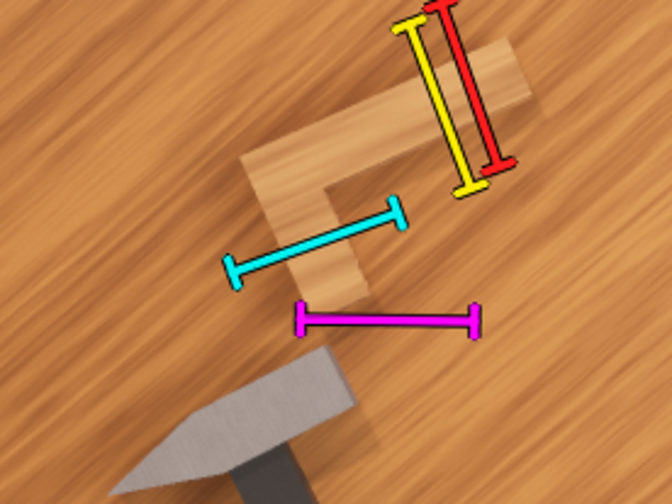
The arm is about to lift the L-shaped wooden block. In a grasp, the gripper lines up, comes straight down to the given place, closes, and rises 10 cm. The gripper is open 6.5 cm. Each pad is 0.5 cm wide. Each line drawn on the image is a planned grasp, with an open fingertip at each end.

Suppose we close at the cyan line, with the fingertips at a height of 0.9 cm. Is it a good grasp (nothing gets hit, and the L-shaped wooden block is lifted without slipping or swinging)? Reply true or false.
true
